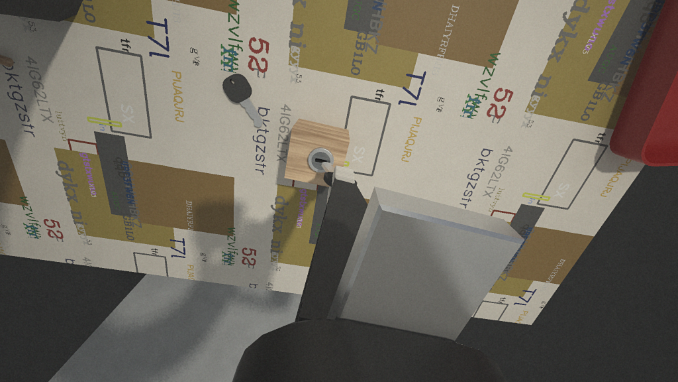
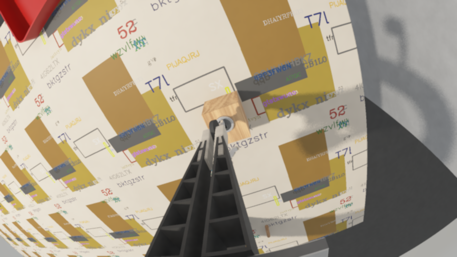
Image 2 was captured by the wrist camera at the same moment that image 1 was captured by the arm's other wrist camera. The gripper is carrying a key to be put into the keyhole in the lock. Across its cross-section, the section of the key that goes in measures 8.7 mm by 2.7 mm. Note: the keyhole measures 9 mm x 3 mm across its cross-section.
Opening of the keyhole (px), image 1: (320, 160)
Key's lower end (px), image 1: (326, 163)
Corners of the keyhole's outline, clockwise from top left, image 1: (315, 157), (326, 160), (326, 163), (314, 161)
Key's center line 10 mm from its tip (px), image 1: (329, 168)
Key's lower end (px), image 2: (223, 122)
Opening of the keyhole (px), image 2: (224, 125)
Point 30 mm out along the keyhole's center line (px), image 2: (224, 140)
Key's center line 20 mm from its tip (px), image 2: (219, 127)
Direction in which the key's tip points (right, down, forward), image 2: [0.16, -0.24, 0.96]
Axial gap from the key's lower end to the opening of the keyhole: 3.0 mm
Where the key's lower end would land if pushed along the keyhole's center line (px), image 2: (223, 121)
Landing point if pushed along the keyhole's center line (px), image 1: (326, 162)

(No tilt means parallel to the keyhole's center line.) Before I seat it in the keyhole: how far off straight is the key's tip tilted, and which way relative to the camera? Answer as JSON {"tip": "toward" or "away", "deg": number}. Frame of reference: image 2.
{"tip": "away", "deg": 15}

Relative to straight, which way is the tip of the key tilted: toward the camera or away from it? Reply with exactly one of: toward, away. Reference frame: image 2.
away

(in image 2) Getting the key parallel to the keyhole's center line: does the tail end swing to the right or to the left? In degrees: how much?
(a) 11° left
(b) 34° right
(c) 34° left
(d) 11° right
d

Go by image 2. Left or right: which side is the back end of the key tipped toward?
Left

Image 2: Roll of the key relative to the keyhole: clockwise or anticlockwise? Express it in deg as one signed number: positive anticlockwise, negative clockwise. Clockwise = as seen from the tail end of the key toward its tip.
-2

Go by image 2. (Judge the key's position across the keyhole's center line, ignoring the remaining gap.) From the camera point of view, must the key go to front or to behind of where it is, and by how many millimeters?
To behind, 4.2 mm

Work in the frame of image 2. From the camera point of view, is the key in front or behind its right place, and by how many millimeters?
In front, 4.2 mm
